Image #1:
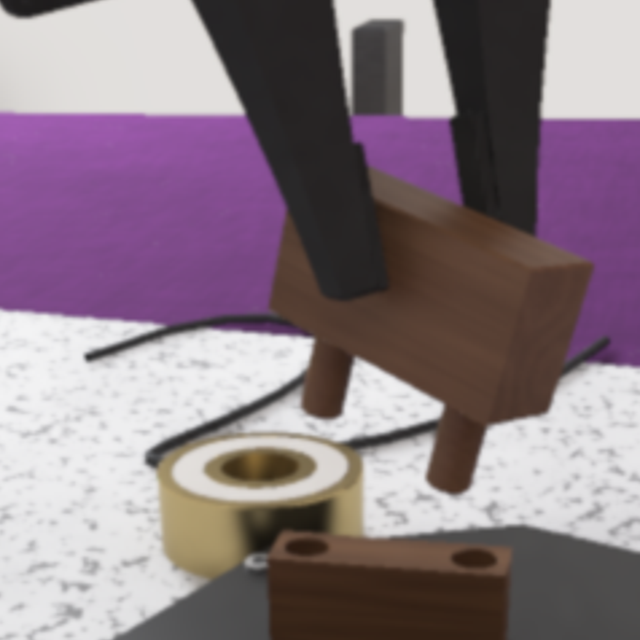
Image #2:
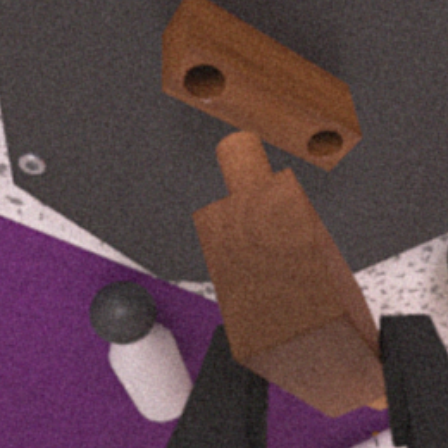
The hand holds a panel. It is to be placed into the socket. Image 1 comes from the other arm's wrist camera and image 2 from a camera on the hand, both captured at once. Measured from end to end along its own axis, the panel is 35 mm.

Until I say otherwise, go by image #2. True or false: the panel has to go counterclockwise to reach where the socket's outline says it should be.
True.
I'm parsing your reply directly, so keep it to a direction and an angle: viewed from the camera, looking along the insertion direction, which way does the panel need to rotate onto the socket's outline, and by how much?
counterclockwise 33.4°
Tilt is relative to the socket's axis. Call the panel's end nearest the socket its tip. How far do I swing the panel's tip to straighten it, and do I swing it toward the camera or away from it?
8.0°, away from the camera
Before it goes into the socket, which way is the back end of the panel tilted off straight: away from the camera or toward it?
The back end is tilted 8.0° away from the camera.
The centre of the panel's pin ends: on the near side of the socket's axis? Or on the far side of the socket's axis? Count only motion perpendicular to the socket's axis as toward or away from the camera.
Far side
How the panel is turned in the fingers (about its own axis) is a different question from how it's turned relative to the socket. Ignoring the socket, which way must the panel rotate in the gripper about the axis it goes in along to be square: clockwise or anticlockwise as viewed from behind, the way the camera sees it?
clockwise
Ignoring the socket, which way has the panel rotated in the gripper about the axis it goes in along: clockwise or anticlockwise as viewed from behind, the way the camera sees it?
anticlockwise
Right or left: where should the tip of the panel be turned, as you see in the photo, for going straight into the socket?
right
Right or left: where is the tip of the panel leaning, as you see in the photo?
left
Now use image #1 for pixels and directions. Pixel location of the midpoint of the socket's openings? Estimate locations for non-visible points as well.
(389, 552)
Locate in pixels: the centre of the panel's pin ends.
(381, 448)
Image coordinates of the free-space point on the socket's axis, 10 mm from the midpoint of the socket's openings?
(390, 493)
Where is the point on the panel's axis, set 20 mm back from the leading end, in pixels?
(412, 319)
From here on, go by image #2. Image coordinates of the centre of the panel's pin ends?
(268, 189)
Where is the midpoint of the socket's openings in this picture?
(269, 116)
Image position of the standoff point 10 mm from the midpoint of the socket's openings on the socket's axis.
(275, 153)
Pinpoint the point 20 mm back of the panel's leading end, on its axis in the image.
(305, 289)
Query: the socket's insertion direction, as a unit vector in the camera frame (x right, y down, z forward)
[-0.16, -0.82, 0.55]
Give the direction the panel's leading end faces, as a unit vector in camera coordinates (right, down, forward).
[-0.33, -0.85, 0.41]
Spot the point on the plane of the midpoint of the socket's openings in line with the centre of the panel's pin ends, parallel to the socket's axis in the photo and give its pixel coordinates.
(259, 120)
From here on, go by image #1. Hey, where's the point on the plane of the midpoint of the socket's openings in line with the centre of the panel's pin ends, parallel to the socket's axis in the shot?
(380, 556)
